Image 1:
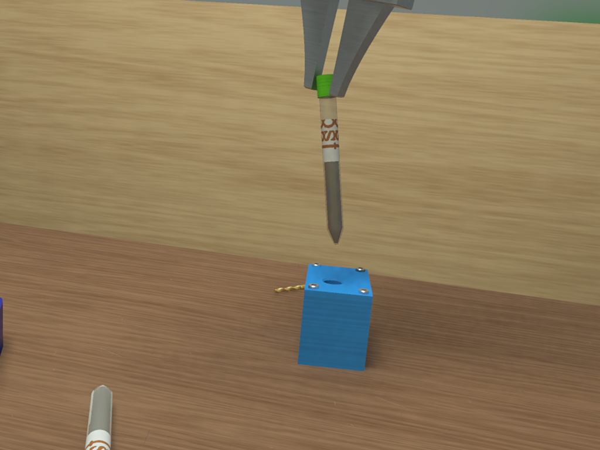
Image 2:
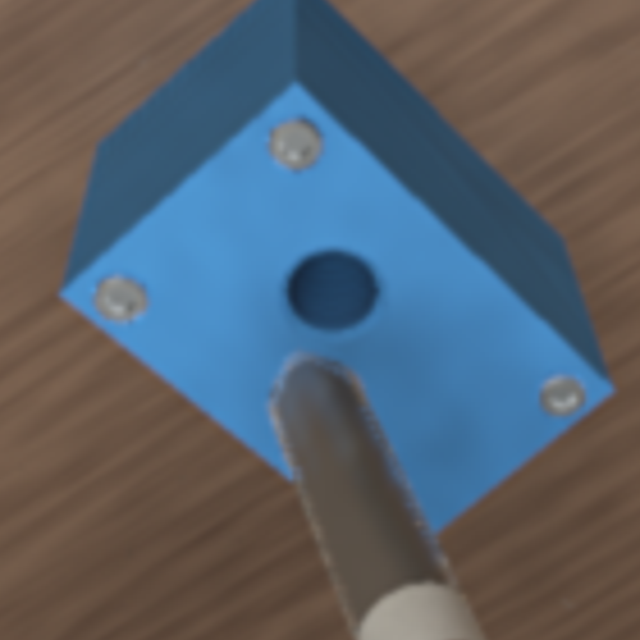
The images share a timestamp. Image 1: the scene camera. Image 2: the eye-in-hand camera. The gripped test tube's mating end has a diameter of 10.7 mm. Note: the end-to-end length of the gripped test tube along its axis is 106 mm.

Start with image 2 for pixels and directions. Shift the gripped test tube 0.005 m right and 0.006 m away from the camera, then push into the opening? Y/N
No. Tilt the gripped test tube's tail end 11° left, pivoting on its leading end. Then make that move, and guide it straight in.
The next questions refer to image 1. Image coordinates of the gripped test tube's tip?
(336, 244)
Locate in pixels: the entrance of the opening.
(332, 281)
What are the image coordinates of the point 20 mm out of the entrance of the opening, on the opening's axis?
(335, 251)
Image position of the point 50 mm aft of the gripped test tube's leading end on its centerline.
(331, 165)
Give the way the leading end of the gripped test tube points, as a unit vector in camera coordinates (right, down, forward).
[0.06, 1.00, 0.07]
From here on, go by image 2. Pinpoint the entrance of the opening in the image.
(333, 295)
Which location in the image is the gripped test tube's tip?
(298, 360)
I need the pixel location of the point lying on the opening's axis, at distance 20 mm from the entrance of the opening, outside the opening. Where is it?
(337, 372)
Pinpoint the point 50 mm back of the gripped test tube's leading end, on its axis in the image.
(408, 616)
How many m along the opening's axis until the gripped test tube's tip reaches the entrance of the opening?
0.027 m
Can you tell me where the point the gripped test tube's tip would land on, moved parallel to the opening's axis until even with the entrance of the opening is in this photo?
(296, 258)
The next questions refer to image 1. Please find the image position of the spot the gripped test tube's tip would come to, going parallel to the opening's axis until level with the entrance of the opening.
(332, 284)
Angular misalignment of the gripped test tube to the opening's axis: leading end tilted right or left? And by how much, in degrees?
Right, 9°
